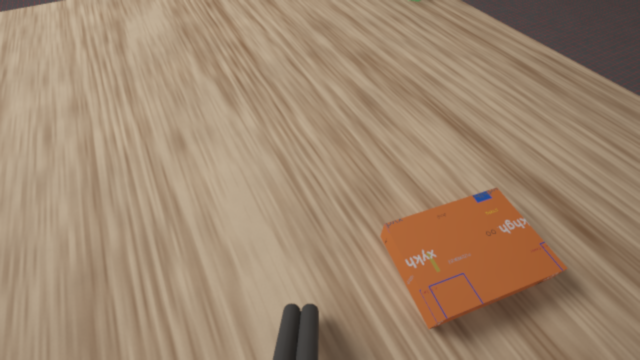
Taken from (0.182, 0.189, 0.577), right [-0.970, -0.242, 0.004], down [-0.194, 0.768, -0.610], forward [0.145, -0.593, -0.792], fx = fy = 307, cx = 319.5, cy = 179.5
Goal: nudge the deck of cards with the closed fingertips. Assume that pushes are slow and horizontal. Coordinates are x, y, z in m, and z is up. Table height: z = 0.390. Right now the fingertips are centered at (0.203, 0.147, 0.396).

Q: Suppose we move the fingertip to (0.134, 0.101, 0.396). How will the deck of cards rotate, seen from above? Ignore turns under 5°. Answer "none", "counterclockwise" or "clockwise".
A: none

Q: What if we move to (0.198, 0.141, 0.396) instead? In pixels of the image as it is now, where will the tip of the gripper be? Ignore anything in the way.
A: (311, 305)

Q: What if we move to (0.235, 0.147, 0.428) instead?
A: (235, 278)
